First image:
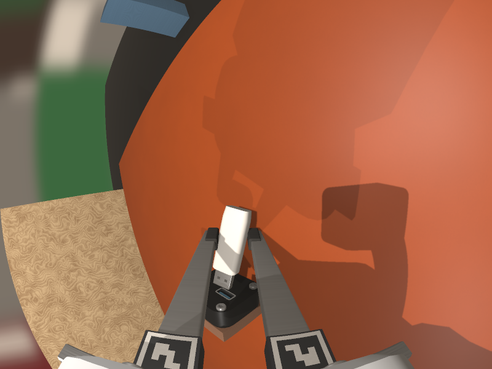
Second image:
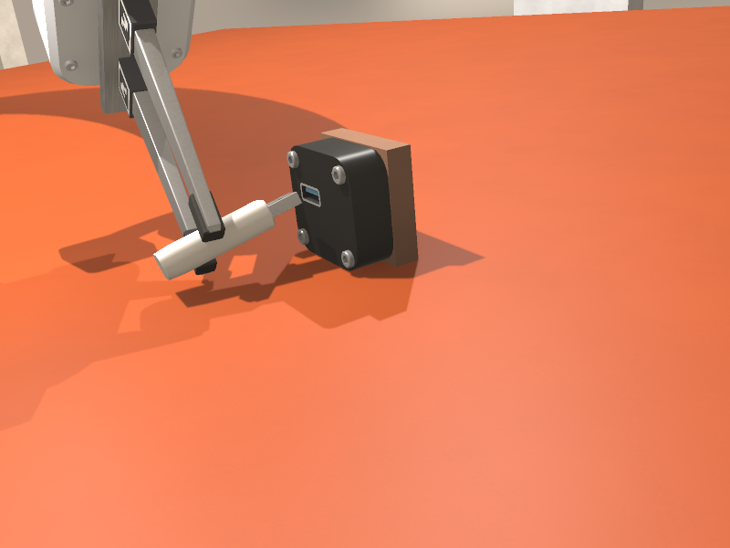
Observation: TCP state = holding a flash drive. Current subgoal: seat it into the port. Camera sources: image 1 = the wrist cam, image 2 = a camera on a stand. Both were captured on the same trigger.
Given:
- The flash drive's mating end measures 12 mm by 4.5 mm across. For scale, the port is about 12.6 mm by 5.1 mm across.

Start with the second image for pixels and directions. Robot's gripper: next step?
Swing the flash drive's back end 12° up in the image and 10° closer to the camera, pivoting on its tip. Twist it 17° clockwise, as seen from its back end. Shift the flash drive 1.5 mm farther from the camera. Then guide it straight in.

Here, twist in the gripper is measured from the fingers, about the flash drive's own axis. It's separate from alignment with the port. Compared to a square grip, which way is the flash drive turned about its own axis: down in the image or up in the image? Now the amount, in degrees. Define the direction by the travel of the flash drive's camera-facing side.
Down, 27°
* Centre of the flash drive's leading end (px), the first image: [222, 285]
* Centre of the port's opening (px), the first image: [225, 293]
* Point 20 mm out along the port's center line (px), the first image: [223, 269]
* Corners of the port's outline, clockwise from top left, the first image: [216, 291], [221, 288], [234, 295], [229, 299]
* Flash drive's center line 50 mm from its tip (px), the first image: [238, 212]
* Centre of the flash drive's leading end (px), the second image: [295, 197]
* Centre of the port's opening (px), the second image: [310, 194]
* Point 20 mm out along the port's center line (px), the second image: [260, 208]
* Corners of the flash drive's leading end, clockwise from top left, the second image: [288, 192], [296, 191], [302, 202], [293, 204]
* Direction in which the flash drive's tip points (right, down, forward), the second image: [0.83, -0.48, 0.28]
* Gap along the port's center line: 6.9 mm
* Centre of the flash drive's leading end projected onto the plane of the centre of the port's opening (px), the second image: [312, 193]
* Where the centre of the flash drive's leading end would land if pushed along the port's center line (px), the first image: [223, 293]
